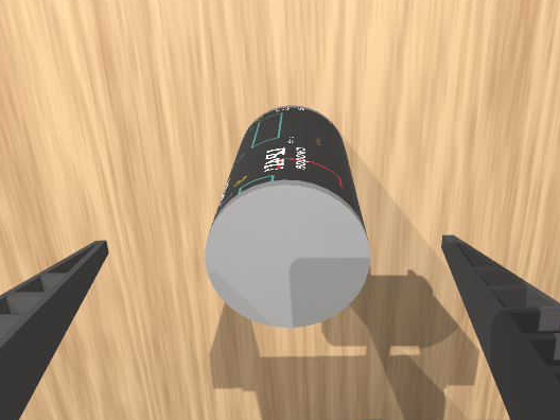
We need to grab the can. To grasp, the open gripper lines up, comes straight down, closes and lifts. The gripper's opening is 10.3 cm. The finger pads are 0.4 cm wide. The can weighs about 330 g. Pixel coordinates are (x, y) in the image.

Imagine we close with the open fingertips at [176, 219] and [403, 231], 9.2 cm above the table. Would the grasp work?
Yes
